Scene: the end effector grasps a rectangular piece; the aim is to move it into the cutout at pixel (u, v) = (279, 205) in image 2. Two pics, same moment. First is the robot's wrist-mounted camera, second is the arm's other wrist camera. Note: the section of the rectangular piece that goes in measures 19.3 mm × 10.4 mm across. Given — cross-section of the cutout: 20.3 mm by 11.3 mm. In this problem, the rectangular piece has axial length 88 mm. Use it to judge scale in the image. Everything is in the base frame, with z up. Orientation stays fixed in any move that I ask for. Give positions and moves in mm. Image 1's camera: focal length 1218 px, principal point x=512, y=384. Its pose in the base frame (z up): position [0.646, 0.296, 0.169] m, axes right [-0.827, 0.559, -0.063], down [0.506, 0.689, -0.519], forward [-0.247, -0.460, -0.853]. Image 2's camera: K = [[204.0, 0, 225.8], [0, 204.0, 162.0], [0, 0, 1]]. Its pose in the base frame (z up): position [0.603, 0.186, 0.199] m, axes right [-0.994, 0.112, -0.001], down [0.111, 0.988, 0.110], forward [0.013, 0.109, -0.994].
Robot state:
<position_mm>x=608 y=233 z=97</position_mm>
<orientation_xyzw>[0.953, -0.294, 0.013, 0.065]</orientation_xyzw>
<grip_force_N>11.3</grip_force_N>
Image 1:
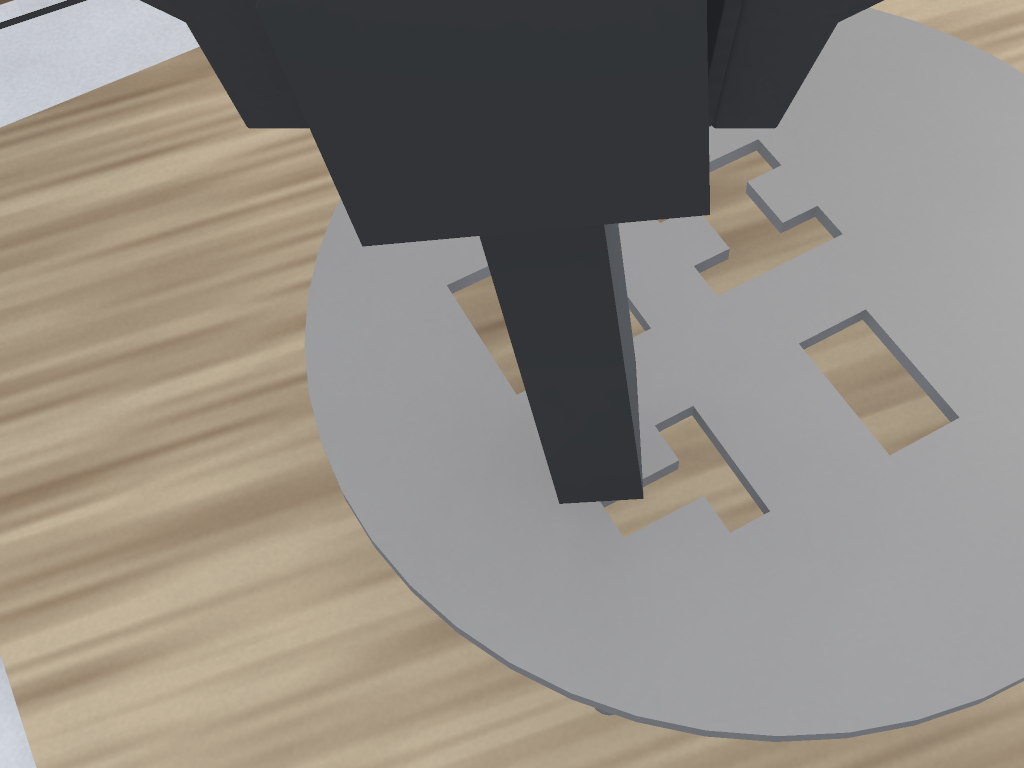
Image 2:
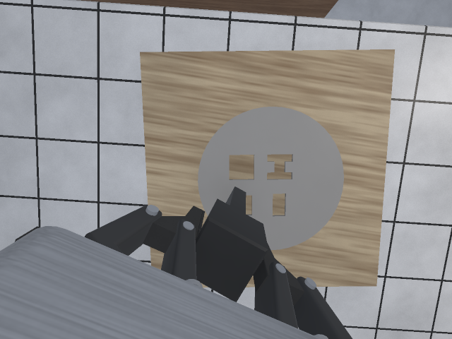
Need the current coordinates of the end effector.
x=608 y=233 z=97
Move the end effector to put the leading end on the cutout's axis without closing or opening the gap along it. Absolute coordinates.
x=570 y=245 z=97
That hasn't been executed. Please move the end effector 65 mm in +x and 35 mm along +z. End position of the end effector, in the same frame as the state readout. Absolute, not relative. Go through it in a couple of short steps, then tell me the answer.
Now at x=608 y=233 z=97
Move by x=65 y=0 z=35
x: 608 + 65 = 673
y: 233 + 0 = 233
z: 97 + 35 = 132
=> x=673 y=233 z=132
